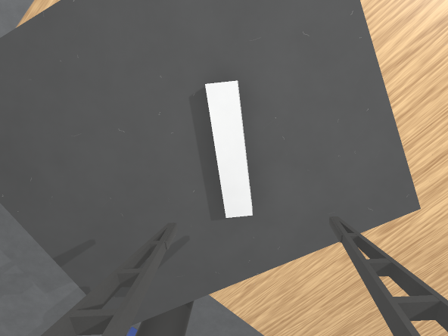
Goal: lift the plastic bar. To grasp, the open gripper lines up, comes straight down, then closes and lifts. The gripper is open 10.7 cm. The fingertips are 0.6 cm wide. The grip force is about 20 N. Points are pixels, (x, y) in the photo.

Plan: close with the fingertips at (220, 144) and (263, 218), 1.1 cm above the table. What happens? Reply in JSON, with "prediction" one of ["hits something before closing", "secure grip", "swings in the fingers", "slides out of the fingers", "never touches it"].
{"prediction": "hits something before closing"}
